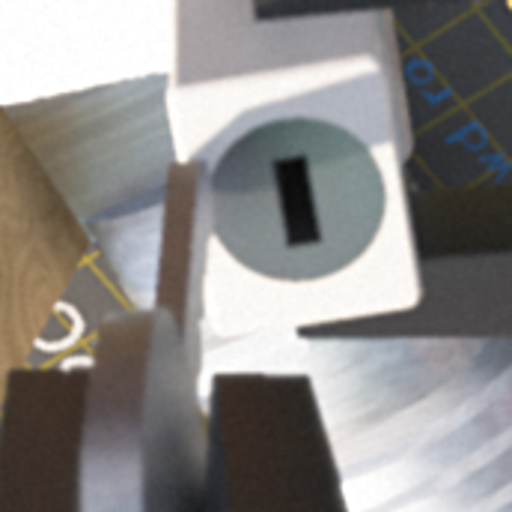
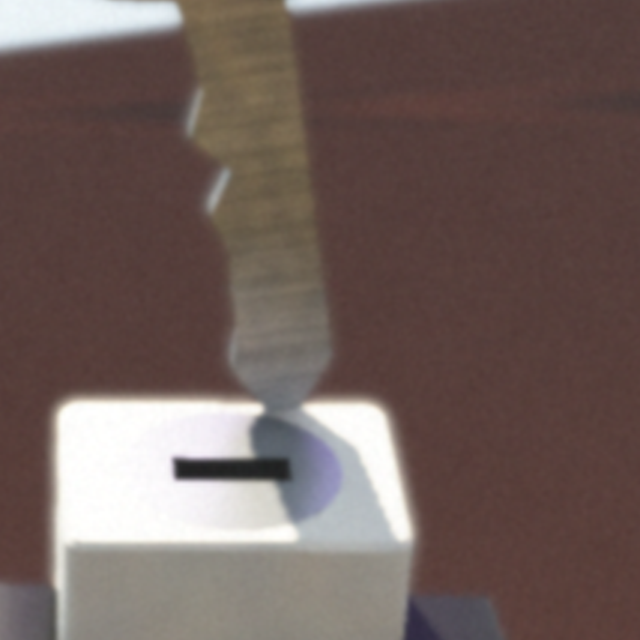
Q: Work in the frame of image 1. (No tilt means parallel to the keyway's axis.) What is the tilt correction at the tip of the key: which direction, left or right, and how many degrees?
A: Left, 4°
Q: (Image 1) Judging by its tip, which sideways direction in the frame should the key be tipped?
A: Left
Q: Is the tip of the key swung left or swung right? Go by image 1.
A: It's swung right.
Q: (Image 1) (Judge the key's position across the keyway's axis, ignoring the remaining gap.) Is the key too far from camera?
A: No
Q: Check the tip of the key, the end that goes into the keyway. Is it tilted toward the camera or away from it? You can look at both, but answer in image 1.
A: Toward the camera
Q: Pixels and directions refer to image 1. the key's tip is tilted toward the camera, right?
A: yes
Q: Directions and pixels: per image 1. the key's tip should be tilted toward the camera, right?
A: no
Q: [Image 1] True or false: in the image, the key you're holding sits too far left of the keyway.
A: True
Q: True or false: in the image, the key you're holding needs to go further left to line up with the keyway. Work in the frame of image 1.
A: False
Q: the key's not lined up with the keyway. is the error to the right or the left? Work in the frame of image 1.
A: to the left
